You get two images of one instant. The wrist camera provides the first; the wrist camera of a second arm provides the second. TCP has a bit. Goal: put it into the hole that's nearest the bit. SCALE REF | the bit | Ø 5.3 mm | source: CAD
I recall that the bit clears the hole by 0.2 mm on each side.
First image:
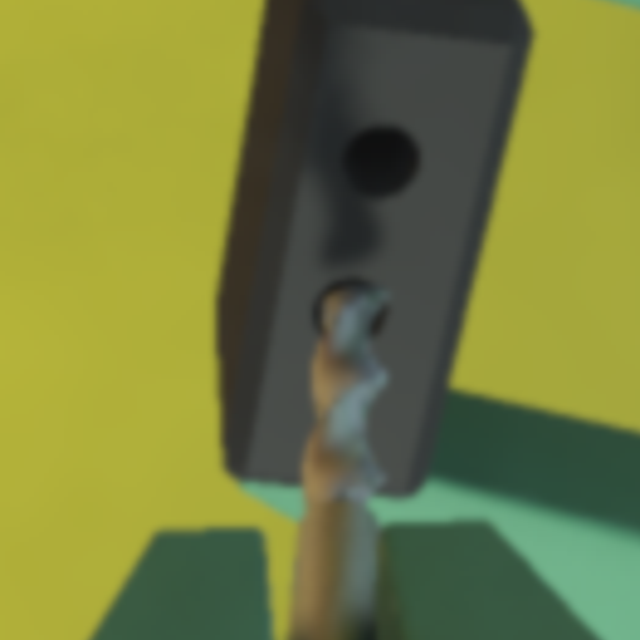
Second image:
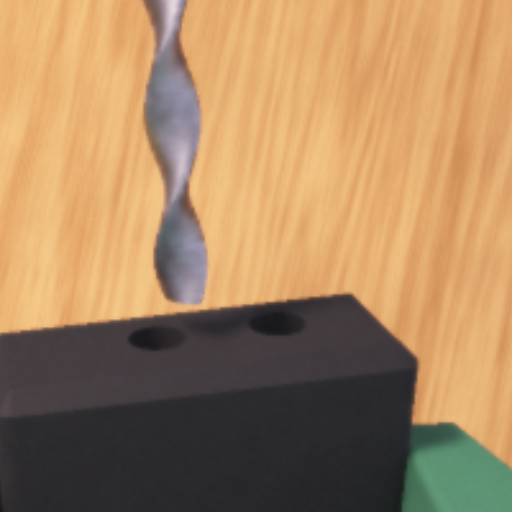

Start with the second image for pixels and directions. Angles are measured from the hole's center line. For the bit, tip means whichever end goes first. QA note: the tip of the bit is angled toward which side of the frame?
Right

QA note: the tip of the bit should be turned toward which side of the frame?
Left

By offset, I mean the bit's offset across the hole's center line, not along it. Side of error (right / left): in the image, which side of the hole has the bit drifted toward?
Right

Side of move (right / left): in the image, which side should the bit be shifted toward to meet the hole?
Left

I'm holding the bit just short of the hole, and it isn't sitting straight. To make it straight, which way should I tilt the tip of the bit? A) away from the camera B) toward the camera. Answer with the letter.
A

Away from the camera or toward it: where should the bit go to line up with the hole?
Toward it

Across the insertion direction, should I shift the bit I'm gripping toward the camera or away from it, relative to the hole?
I should shift it toward the camera.
